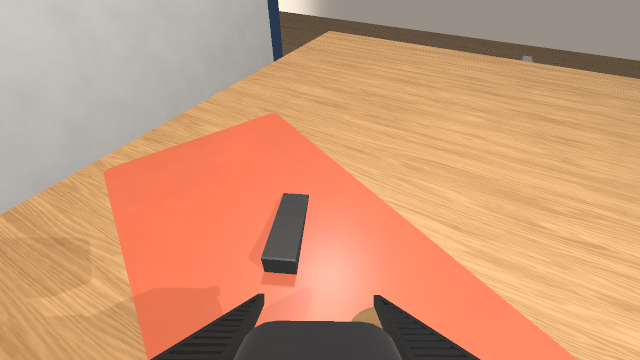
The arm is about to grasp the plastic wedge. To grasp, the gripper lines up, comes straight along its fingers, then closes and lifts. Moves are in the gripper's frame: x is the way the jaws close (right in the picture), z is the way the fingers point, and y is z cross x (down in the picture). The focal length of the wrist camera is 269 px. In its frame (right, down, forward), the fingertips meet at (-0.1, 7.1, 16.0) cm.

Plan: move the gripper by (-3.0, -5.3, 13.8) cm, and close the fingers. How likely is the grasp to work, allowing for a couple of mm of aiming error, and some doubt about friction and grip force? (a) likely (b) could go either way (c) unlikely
a

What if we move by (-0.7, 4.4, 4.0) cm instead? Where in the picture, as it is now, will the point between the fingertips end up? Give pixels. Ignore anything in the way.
(308, 337)

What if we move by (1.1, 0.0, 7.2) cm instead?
(331, 264)

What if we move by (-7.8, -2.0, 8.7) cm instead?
(235, 237)

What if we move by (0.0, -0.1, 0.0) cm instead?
(319, 298)
